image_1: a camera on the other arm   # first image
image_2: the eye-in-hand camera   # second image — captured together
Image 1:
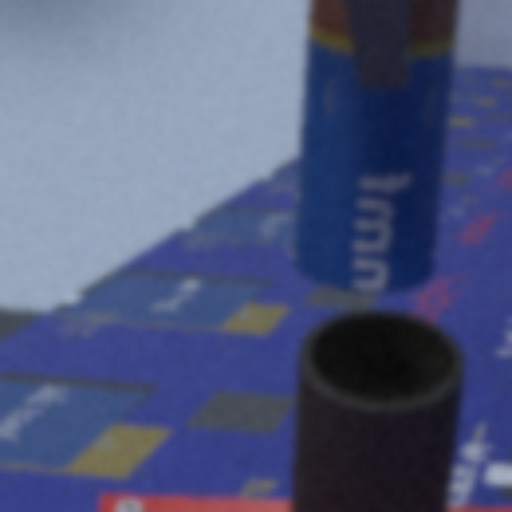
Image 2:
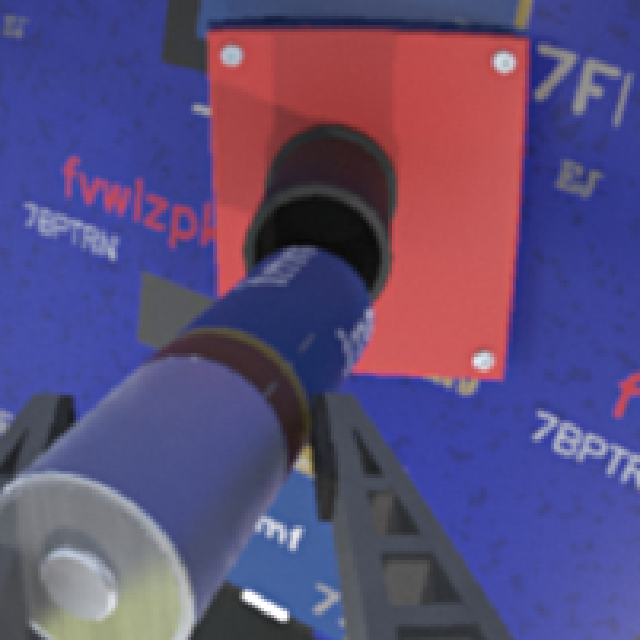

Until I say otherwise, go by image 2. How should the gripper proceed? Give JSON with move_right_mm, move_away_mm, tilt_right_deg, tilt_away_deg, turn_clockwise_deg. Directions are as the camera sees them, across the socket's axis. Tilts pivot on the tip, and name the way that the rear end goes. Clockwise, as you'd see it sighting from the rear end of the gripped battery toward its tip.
{"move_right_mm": -0.4, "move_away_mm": -3.9, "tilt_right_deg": 12, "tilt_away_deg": -1, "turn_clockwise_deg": 0}
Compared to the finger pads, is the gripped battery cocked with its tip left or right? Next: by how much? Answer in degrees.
20.9° right
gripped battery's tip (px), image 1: (362, 266)
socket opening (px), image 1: (382, 355)
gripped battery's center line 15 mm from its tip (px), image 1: (370, 170)
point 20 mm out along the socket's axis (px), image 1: (391, 246)
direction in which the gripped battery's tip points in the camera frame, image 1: [-0.07, 0.89, 0.46]
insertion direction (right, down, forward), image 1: [-0.06, 0.78, 0.63]
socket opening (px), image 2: (316, 257)
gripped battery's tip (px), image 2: (307, 312)
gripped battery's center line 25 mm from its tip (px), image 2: (253, 376)
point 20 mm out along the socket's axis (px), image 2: (307, 298)
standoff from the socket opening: 16 mm
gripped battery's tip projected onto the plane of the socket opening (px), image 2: (314, 279)
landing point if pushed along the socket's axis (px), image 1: (356, 353)
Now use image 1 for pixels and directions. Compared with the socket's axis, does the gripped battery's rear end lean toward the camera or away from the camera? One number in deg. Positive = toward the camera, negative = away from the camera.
-11.7
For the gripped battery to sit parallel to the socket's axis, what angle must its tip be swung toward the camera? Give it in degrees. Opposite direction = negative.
-11.7
